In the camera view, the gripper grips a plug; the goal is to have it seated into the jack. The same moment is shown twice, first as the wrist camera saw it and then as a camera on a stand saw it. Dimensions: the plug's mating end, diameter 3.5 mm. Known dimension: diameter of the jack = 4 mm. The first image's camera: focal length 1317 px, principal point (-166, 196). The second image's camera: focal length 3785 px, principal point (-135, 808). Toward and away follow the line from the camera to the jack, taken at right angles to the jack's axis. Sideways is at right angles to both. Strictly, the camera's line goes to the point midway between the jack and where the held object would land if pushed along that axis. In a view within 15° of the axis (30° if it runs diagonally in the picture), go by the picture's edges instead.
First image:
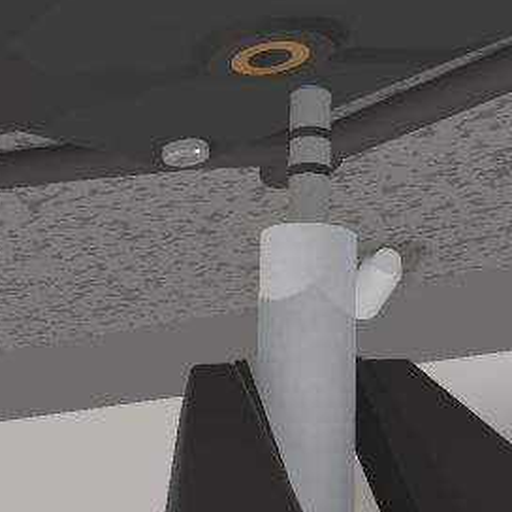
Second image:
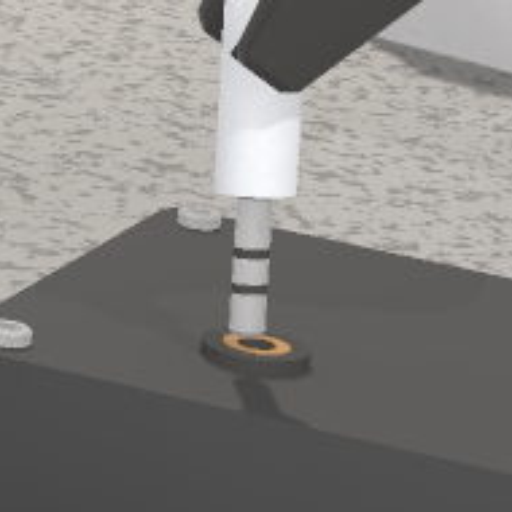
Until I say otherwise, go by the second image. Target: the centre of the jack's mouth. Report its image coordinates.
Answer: (256, 344)

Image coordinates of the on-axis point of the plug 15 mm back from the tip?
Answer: (255, 182)

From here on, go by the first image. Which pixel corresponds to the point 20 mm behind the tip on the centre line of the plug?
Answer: (307, 301)

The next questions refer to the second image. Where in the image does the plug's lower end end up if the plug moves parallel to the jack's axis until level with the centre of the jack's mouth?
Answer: (243, 356)

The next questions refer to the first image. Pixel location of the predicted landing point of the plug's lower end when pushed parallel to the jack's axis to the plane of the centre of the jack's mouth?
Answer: (307, 68)

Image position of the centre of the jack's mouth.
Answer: (269, 58)

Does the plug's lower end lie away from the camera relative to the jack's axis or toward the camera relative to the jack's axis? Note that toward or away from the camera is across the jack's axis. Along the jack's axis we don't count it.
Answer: away

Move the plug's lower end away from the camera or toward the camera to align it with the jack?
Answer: toward

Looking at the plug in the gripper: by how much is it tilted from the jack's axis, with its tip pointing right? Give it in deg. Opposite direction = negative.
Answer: 9

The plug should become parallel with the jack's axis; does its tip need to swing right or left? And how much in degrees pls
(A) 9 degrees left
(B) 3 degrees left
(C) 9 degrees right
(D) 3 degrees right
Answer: A

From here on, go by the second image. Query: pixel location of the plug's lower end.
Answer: (246, 335)

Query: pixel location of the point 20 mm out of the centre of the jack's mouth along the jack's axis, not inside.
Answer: (287, 148)

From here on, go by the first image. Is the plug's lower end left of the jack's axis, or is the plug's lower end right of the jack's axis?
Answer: right

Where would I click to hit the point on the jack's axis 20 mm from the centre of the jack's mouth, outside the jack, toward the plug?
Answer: (302, 269)

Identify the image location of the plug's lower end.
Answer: (310, 89)
